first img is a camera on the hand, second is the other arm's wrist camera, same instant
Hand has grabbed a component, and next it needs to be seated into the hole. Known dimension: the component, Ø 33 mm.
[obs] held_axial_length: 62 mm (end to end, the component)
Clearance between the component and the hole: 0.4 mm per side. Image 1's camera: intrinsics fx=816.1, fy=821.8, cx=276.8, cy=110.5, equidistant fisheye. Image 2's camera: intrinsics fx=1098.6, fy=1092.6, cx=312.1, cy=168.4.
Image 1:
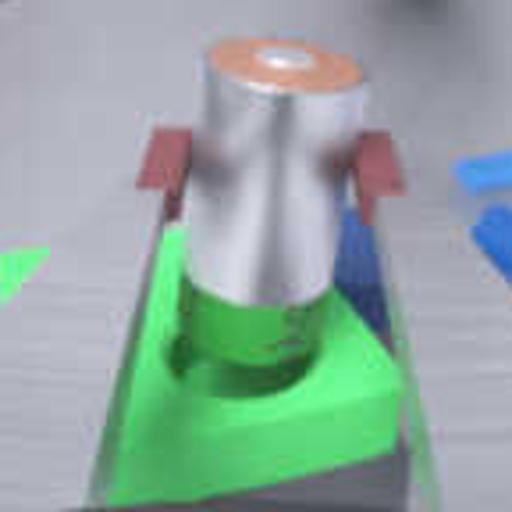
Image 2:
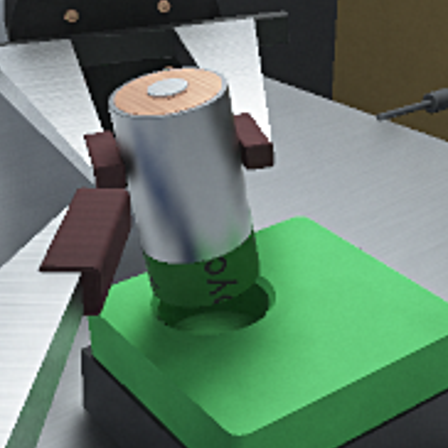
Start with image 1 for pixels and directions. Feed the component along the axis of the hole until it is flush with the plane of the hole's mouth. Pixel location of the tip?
[248, 348]

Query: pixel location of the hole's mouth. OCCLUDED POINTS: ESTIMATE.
[240, 346]

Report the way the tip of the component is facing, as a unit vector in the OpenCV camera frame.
[-0.13, 0.93, 0.35]

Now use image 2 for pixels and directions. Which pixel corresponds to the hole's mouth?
[213, 298]

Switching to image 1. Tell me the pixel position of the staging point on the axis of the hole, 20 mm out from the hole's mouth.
[240, 274]

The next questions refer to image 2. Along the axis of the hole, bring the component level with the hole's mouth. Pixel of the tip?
[207, 298]

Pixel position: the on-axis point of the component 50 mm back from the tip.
[175, 126]

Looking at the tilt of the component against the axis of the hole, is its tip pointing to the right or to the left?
right

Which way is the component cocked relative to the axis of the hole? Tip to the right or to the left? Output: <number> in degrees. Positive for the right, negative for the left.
6

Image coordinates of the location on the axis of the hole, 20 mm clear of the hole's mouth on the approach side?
[209, 241]

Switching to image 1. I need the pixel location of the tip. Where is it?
[248, 320]

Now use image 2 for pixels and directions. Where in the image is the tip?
[205, 275]

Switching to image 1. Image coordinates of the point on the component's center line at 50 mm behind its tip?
[278, 114]
